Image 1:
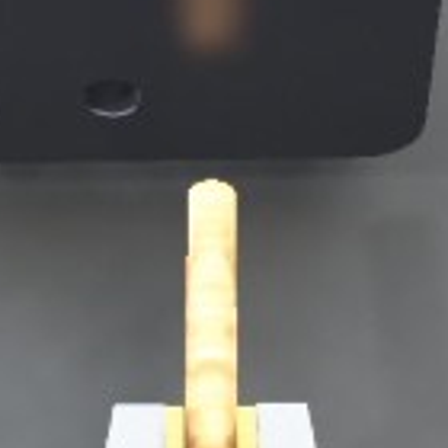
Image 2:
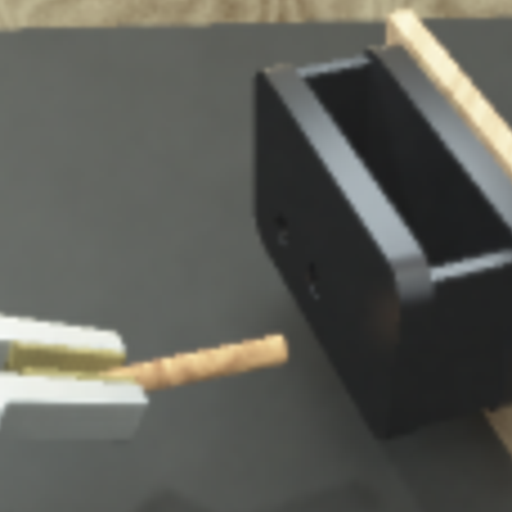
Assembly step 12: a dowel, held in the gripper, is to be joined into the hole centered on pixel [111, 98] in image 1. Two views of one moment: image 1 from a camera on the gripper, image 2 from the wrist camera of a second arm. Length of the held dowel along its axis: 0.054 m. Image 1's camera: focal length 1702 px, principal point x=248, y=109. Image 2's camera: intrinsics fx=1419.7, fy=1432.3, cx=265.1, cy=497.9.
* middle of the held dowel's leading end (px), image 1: x=211, y=195
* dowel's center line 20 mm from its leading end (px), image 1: x=211, y=332
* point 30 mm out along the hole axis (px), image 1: x=103, y=302
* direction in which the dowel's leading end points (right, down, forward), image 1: [-0.01, -0.76, 0.65]
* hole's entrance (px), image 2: x=313, y=280
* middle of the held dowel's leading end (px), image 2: x=281, y=349
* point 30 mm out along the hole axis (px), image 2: x=176, y=312
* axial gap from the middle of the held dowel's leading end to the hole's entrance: 12 mm
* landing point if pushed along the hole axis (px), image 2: x=334, y=336
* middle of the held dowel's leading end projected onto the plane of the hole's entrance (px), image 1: x=211, y=121
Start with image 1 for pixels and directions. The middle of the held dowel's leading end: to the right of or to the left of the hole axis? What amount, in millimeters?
13 mm right
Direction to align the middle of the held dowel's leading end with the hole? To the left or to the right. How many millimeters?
13 mm left
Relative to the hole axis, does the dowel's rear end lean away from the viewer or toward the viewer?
toward
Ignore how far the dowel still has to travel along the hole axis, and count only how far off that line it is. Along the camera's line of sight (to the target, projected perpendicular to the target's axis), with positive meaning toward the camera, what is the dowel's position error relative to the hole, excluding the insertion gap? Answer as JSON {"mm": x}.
{"mm": -4}
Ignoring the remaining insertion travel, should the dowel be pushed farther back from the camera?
No.
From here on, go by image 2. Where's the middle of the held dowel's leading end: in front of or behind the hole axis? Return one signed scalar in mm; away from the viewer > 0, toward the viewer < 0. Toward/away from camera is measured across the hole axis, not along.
-6
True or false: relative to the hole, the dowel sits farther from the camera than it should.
False
